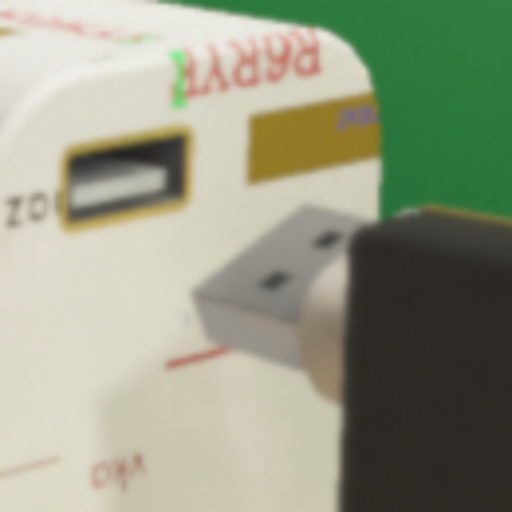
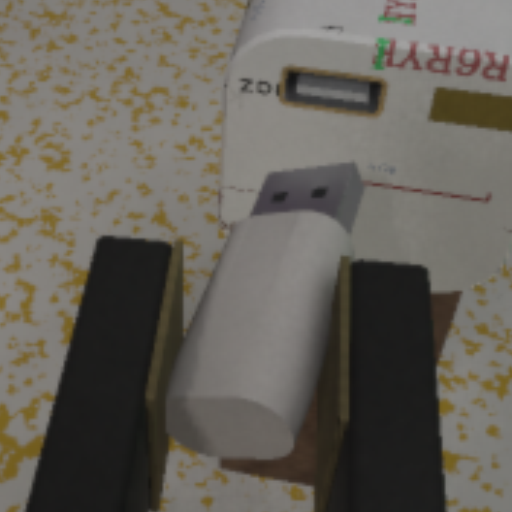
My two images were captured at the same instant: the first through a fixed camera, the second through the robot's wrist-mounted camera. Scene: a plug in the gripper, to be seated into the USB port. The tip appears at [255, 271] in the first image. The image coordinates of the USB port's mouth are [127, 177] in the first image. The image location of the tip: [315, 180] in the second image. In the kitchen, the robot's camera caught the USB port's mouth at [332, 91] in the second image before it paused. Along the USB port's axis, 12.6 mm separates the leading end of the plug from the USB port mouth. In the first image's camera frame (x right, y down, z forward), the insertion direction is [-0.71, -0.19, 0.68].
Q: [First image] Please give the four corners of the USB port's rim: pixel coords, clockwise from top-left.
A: [66, 154], [187, 131], [185, 200], [65, 225]
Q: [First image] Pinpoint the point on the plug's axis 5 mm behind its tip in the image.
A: [304, 285]
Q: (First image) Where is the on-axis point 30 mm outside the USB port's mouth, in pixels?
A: [456, 249]
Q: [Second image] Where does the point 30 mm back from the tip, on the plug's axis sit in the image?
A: [250, 357]
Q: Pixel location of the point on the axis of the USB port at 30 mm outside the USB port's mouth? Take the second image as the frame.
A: [303, 251]
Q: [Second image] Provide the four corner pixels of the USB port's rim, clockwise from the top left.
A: [286, 69], [383, 82], [376, 113], [283, 101]
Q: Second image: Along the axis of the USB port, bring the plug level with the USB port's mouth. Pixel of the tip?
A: [326, 119]
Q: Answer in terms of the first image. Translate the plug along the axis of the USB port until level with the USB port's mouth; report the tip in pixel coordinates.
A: [124, 240]
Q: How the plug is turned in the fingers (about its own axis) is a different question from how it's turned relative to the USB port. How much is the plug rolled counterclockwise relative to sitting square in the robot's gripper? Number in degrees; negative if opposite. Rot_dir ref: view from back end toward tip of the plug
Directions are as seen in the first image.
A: +25
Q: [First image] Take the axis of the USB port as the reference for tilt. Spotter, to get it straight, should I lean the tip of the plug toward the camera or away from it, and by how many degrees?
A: Toward the camera, 6°
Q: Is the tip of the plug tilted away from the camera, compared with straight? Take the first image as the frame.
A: Yes
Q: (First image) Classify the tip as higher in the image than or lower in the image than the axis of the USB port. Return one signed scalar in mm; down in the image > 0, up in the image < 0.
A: +4
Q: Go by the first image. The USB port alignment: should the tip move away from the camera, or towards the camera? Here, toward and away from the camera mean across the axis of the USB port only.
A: towards
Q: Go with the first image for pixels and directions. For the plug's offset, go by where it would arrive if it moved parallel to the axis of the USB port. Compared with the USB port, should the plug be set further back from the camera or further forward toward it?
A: Further forward
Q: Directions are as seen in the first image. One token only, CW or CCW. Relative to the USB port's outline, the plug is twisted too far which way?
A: CCW
